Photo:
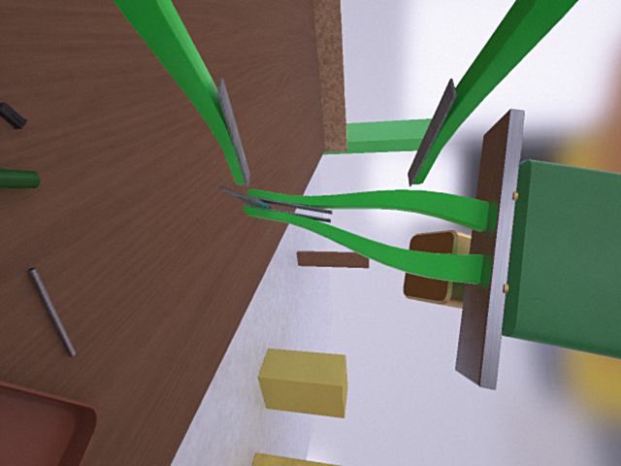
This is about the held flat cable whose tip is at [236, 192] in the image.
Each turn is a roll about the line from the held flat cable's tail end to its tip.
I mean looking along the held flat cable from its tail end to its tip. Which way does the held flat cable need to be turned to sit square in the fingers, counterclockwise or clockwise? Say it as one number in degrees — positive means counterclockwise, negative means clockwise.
-12

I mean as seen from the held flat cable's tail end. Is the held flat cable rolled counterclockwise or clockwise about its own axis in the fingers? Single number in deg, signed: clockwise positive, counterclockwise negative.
-12

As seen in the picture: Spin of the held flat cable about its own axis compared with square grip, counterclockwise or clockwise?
clockwise

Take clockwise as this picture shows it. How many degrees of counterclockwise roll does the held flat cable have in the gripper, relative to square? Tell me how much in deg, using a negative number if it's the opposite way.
-12
